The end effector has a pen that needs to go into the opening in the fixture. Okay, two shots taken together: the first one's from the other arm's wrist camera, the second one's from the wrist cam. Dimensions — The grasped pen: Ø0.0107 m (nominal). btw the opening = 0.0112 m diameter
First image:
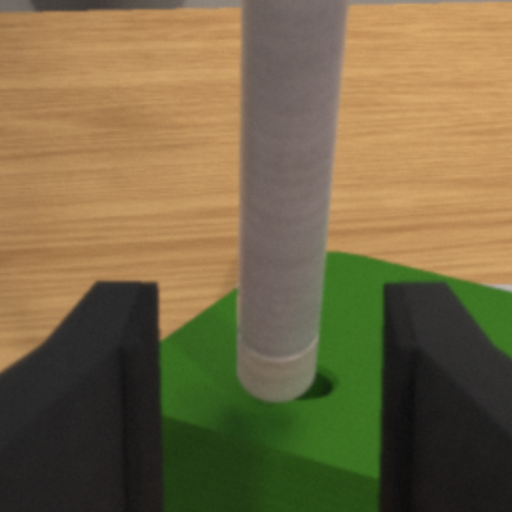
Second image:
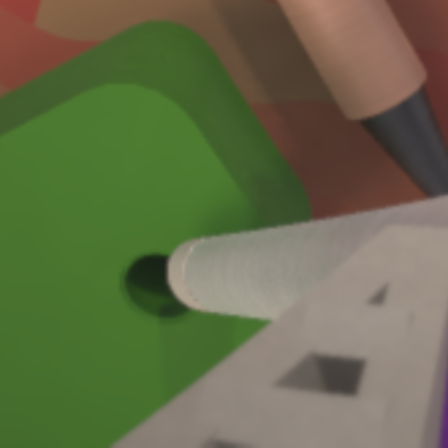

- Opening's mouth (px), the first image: (294, 379)
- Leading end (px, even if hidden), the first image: (275, 372)
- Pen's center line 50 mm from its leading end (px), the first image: (288, 130)
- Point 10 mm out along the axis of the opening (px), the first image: (300, 315)
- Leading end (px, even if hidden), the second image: (202, 274)
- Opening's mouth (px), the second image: (161, 288)
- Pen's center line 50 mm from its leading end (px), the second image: (319, 273)
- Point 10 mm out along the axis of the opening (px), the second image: (154, 319)
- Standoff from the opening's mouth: 5.0 mm
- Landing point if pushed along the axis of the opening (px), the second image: (204, 260)
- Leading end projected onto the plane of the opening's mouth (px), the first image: (273, 404)
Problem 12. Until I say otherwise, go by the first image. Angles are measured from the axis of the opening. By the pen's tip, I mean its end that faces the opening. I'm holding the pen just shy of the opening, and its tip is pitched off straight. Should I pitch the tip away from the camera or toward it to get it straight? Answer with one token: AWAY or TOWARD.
TOWARD
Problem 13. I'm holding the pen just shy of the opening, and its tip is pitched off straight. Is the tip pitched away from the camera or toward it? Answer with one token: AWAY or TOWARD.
AWAY
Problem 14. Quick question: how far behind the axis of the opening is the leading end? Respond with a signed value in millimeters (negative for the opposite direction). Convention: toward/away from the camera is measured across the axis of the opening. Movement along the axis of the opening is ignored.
-8.3
